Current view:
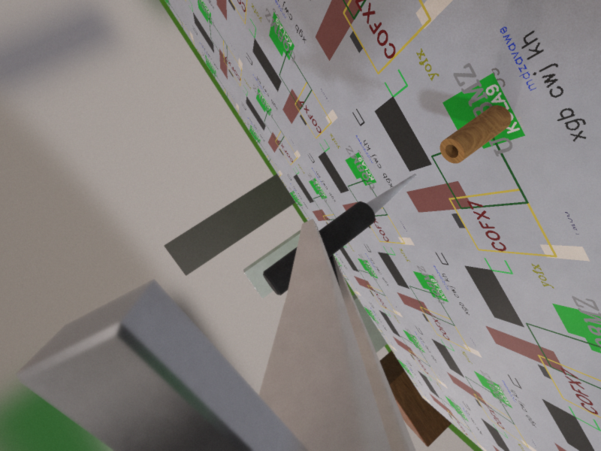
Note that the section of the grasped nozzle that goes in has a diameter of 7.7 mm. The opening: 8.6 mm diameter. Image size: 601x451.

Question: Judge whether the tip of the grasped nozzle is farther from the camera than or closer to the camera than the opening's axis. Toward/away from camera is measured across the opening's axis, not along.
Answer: closer

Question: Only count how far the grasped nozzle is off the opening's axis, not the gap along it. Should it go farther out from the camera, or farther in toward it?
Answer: Farther out from the camera, 2.3 mm.

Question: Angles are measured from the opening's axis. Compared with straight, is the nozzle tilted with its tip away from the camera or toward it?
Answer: It's tilted with its tip away from the camera.

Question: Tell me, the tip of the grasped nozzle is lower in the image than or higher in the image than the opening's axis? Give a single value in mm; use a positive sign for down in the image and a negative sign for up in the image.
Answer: -1.2

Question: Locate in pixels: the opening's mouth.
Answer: (451, 151)

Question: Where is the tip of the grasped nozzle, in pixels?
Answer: (415, 174)

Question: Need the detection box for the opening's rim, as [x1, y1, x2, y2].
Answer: [445, 144, 458, 157]

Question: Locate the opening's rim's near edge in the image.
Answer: (456, 147)

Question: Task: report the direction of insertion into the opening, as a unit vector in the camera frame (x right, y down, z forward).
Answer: [0.81, -0.56, 0.20]

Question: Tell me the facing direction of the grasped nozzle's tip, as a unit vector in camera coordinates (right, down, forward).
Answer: [0.78, -0.55, 0.30]

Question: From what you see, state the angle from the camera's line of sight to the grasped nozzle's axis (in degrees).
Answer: 50 degrees

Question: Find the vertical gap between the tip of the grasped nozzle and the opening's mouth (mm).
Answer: 29.6 mm

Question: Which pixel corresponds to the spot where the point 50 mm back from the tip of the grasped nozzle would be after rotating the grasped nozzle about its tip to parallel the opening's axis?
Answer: (344, 225)

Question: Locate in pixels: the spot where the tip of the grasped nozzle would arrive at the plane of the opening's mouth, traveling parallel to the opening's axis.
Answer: (452, 147)

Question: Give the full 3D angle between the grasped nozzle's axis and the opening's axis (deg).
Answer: 6 degrees
